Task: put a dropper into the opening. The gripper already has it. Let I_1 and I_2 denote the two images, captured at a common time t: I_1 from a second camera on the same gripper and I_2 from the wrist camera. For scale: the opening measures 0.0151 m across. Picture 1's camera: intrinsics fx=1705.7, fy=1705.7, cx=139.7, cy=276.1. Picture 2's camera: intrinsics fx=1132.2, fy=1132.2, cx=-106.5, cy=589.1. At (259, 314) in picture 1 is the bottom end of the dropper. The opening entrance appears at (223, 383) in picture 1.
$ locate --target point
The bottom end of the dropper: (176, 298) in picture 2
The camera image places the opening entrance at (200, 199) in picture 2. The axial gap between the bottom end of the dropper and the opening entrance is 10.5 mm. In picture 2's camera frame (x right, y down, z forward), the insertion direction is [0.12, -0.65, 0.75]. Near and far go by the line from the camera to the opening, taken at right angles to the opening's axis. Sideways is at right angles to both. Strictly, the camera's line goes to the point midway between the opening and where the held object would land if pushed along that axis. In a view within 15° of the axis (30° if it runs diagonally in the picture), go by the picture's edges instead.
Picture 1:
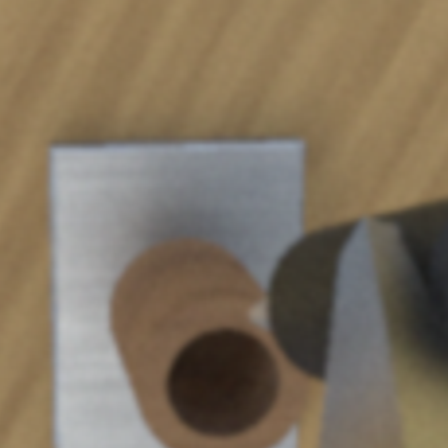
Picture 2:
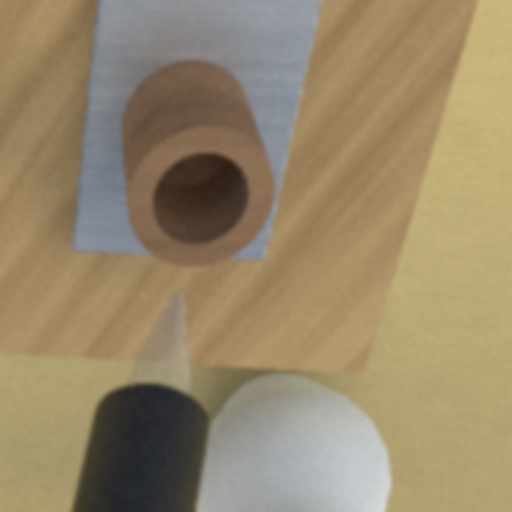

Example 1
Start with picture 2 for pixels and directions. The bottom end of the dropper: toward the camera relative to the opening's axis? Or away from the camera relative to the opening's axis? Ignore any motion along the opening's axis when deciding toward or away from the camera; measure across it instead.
away
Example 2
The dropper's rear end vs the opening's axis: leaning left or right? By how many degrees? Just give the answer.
left, 14 degrees
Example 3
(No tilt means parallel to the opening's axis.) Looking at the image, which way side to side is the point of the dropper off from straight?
Right
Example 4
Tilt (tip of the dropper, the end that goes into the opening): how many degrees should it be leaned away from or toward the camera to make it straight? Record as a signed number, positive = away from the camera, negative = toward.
14°
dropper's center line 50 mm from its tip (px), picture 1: (434, 294)
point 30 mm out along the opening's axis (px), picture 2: (217, 282)
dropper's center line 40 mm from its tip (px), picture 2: (137, 493)
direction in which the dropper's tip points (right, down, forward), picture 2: [0.26, -0.83, 0.50]
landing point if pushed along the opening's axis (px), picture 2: (172, 269)
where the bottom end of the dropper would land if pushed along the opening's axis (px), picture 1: (243, 292)
